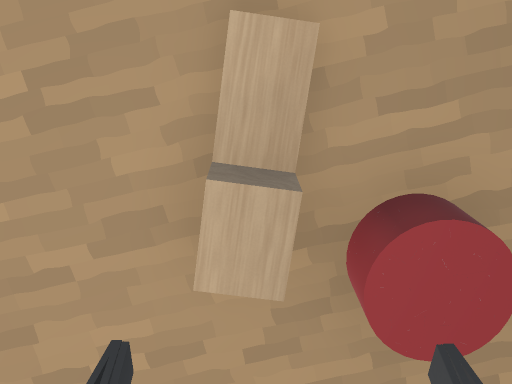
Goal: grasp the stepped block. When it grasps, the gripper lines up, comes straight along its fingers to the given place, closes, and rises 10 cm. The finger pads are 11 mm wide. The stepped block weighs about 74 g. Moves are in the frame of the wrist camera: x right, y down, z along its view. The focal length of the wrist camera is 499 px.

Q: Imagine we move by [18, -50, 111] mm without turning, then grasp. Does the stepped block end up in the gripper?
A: No.

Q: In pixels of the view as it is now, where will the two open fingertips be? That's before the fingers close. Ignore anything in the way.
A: [226, 175] and [386, 178]
